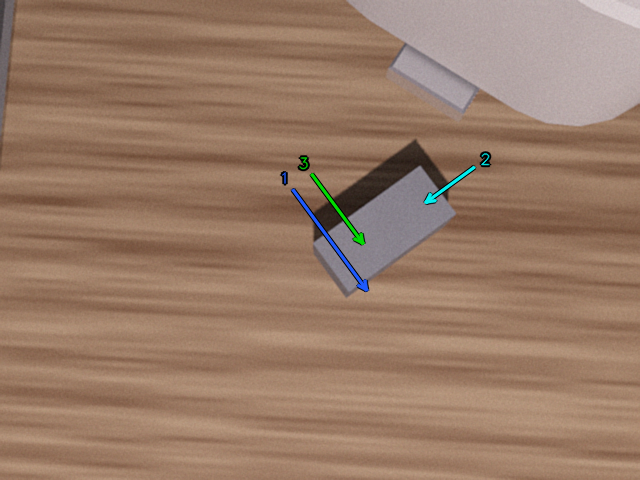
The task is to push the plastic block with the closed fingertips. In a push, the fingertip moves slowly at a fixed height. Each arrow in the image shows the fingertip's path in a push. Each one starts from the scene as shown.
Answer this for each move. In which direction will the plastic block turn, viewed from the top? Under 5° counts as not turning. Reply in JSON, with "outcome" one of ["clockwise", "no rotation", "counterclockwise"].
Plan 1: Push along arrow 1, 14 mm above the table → {"outcome": "counterclockwise"}
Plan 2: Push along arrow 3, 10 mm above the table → {"outcome": "counterclockwise"}
